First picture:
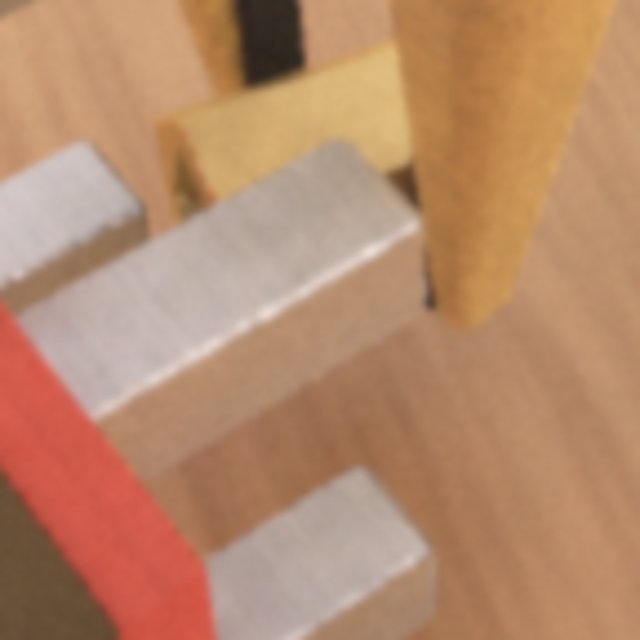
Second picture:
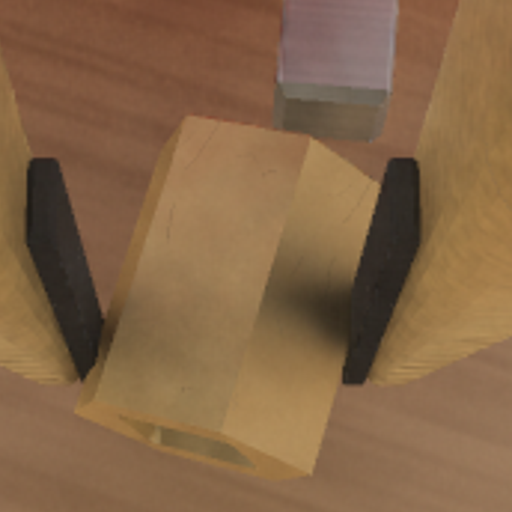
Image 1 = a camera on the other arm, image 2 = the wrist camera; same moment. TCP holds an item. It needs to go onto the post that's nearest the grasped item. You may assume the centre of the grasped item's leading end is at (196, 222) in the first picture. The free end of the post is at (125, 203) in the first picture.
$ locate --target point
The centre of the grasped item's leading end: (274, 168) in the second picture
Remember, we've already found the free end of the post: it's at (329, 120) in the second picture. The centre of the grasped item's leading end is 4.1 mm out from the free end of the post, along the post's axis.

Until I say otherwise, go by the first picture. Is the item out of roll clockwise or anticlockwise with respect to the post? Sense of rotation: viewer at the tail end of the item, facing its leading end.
Anticlockwise

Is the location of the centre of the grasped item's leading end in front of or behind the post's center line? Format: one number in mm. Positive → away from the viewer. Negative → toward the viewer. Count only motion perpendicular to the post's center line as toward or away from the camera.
-1

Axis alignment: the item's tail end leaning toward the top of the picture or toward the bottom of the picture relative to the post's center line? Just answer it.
Down

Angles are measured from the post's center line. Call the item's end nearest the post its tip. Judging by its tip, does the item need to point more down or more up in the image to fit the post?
down

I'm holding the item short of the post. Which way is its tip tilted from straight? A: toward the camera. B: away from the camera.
B

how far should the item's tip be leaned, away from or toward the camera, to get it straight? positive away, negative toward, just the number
-5°

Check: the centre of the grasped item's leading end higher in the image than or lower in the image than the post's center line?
Lower

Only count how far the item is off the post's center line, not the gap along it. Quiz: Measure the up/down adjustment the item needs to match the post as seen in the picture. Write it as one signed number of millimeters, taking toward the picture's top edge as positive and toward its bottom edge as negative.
+4 mm
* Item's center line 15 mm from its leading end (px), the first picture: (362, 165)
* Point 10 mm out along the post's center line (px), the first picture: (227, 148)
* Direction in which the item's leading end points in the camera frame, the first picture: [-0.90, 0.27, -0.35]
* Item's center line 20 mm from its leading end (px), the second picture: (204, 393)
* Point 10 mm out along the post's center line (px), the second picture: (319, 233)
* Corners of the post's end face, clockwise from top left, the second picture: (283, 96), (381, 105), (371, 143), (280, 135)
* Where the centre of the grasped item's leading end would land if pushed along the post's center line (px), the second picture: (278, 123)
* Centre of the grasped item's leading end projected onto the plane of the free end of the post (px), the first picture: (153, 246)

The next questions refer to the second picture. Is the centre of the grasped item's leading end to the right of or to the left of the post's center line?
Left

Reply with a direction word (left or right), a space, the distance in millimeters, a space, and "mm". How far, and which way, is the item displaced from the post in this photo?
left 4 mm
